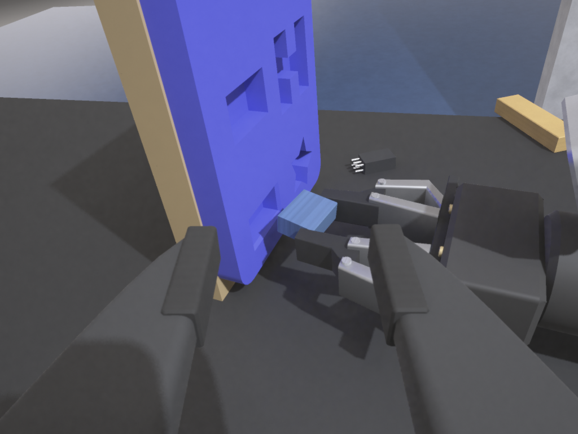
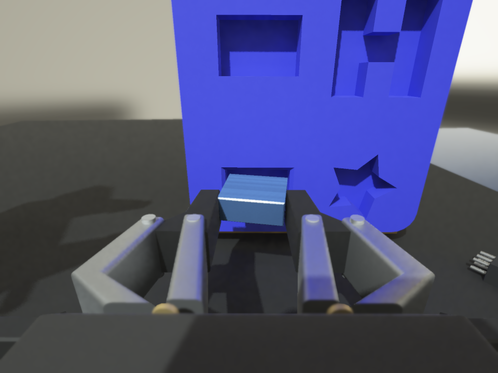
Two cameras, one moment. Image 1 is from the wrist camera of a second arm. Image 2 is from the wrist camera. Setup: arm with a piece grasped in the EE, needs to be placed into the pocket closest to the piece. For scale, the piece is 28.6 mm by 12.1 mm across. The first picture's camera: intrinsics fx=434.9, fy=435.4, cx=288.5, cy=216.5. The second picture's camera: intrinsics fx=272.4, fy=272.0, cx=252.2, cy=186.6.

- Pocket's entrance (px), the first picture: [266, 215]
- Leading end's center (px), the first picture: [290, 209]
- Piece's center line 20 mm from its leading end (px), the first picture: [320, 222]
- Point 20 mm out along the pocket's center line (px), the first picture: [296, 221]
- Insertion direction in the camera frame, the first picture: [-0.92, -0.17, 0.36]
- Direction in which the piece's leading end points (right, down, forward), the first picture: [-0.84, -0.37, 0.39]
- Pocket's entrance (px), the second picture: [257, 187]
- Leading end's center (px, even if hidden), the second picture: [258, 186]
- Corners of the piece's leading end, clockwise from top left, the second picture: [230, 174], [286, 178], [285, 197], [232, 193]
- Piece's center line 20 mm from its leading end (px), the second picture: [251, 208]
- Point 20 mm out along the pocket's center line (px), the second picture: [258, 202]
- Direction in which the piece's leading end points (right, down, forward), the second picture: [0.16, -0.49, 0.86]
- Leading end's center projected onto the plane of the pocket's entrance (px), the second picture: [257, 174]
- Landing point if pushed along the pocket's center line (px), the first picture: [265, 205]
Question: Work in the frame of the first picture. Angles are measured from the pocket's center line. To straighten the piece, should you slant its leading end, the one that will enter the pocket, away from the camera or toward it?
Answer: toward
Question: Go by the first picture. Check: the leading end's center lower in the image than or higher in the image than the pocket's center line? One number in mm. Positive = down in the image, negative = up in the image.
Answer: -5.9
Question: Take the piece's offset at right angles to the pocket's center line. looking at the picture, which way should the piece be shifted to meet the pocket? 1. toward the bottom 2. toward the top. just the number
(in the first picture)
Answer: 1
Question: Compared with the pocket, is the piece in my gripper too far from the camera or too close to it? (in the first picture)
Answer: It's too close to the camera.
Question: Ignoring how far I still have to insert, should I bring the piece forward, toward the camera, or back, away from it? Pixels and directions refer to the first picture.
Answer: I should bring it back.
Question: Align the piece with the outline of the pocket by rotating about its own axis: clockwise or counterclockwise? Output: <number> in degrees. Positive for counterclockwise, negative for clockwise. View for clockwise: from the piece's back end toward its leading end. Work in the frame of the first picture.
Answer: -0.1
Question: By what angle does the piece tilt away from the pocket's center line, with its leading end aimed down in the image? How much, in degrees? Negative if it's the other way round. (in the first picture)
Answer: -11.6
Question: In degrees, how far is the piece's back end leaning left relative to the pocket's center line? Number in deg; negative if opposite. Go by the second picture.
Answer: 9.6
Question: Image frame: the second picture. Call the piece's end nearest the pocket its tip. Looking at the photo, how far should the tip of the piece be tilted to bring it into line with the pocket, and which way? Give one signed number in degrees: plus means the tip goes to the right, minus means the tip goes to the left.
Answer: -9.6°
